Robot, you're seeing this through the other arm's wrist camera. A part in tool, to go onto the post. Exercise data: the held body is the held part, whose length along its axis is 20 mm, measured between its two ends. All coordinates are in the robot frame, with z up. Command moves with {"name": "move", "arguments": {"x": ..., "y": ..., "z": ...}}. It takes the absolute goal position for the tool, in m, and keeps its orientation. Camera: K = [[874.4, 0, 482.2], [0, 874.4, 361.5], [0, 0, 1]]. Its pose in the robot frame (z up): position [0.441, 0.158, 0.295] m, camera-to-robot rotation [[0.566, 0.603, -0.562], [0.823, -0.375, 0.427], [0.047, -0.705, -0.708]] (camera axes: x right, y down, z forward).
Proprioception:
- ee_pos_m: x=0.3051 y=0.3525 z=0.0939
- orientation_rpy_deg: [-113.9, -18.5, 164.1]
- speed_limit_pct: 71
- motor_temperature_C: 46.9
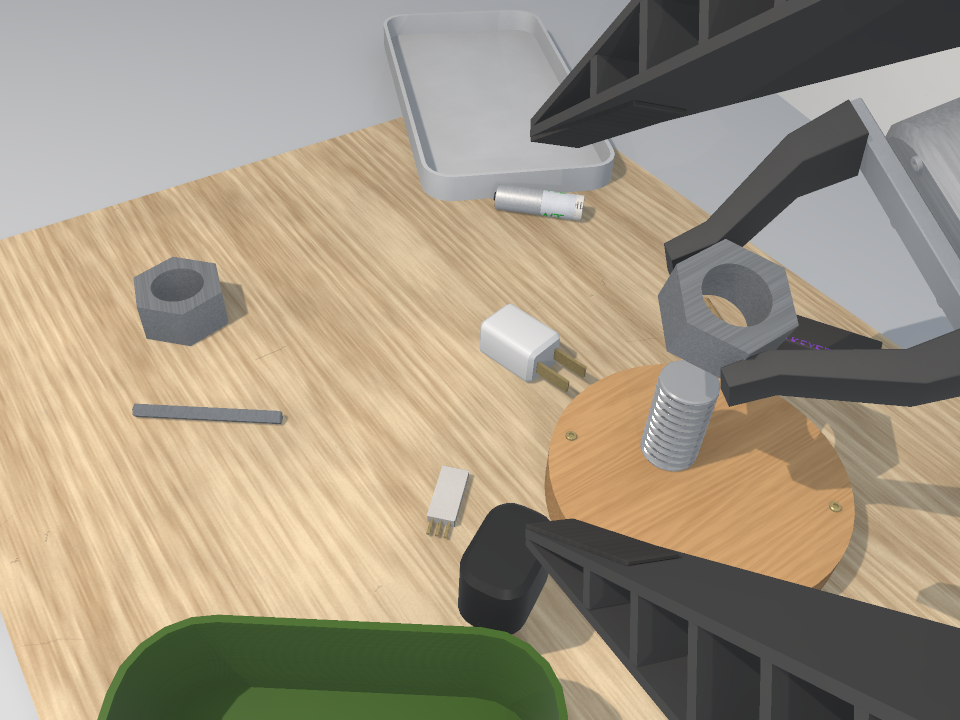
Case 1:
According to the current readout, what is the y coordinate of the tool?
0.3525
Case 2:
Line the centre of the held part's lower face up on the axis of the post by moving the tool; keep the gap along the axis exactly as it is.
{"name": "move", "arguments": {"x": 0.3015, "y": 0.3539, "z": 0.0939}}
